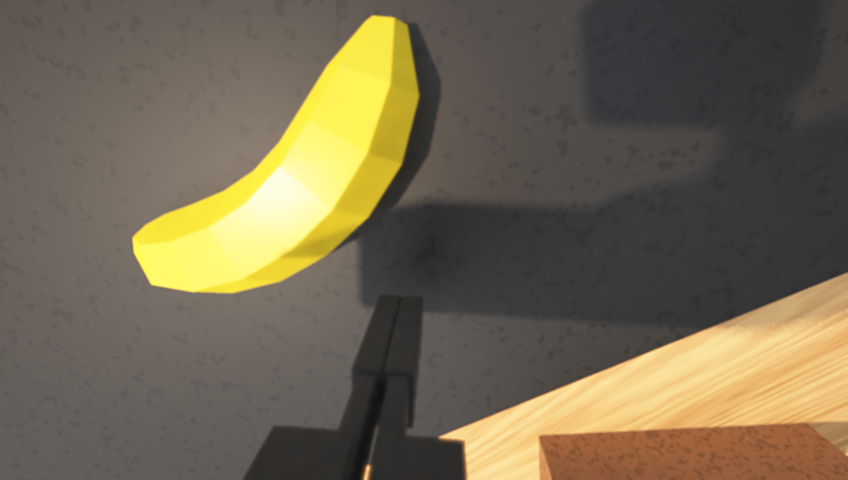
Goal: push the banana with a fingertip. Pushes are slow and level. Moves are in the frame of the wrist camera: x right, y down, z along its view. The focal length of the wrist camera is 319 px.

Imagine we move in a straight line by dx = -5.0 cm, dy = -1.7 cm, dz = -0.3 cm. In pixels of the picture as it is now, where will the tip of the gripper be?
[239, 264]

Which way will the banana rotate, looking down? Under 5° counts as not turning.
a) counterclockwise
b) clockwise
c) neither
b

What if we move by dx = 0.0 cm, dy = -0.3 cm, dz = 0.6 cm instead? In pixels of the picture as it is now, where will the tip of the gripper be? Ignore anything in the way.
[402, 303]

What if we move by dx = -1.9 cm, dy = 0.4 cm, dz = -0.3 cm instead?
[340, 334]

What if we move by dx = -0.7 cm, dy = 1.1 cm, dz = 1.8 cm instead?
[384, 335]

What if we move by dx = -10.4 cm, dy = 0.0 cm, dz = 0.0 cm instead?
[78, 318]
